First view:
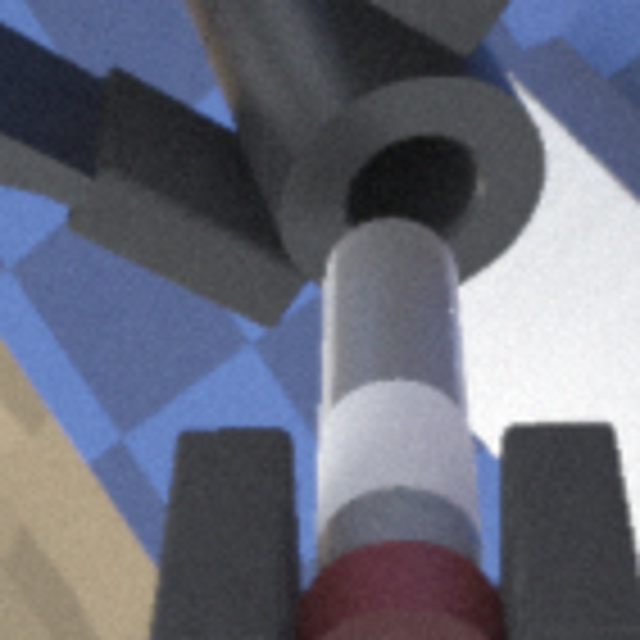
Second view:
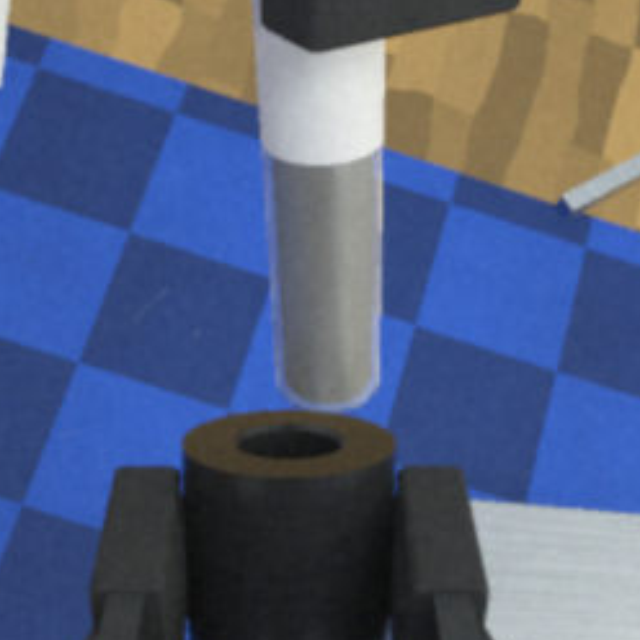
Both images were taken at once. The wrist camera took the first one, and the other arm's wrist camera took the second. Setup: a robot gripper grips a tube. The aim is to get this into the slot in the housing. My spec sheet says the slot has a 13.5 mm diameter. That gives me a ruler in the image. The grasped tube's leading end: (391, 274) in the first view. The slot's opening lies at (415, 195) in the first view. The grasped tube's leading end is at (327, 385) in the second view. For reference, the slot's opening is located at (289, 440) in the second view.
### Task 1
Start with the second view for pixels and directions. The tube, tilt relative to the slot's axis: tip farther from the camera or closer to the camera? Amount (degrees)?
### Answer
21° farther

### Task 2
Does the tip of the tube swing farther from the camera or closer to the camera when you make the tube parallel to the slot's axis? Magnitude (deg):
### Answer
21° closer

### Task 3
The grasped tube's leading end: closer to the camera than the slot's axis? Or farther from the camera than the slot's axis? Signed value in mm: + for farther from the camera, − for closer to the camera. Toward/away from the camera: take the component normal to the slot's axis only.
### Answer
-2.6

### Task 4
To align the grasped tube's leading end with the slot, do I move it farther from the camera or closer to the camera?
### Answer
Farther

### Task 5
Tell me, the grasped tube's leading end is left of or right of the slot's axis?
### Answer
Right

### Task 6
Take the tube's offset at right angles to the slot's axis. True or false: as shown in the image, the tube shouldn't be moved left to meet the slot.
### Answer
False
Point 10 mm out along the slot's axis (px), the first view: (446, 257)
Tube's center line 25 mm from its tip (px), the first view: (395, 402)
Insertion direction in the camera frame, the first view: [-0.32, -0.69, 0.65]
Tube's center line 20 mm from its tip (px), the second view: (324, 242)
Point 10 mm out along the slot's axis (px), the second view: (289, 365)
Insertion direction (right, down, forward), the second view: [0.00, 0.93, 0.37]
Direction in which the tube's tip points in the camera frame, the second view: [0.04, 0.73, 0.68]
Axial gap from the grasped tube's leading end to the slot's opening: 8.1 mm
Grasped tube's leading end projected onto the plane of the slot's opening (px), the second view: (327, 447)
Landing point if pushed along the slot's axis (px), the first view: (367, 223)
